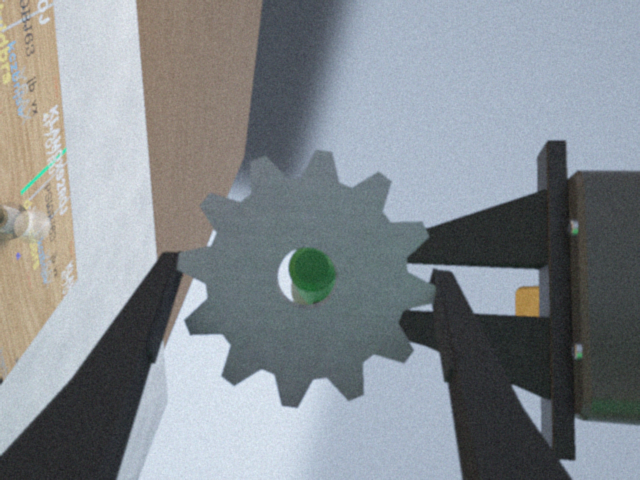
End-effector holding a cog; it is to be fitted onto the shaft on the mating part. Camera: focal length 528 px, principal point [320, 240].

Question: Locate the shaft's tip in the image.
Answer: [311, 266]

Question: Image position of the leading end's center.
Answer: [307, 276]

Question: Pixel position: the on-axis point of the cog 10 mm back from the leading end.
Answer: [307, 277]

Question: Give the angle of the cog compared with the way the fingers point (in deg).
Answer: 44 degrees

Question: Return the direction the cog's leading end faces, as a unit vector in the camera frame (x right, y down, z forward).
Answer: [-0.02, 0.03, 1.00]

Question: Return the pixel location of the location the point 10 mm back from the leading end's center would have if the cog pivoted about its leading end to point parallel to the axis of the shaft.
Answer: [304, 269]

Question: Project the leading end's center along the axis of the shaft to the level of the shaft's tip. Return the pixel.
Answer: [309, 282]

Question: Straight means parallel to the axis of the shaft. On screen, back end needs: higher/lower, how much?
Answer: Higher, 10°

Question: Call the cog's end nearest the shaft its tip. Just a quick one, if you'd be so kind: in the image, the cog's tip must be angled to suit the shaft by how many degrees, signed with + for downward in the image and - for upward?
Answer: +10°

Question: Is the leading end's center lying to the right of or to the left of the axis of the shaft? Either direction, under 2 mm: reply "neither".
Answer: neither

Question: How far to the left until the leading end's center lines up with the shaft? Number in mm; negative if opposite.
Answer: -1

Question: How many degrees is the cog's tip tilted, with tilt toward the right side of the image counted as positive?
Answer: -3°

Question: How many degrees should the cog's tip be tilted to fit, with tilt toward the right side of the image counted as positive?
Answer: 3°

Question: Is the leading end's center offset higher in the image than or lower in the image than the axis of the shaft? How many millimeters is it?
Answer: lower, 4 mm

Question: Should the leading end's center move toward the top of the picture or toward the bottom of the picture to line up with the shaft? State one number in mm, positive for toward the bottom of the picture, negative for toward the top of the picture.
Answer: -4
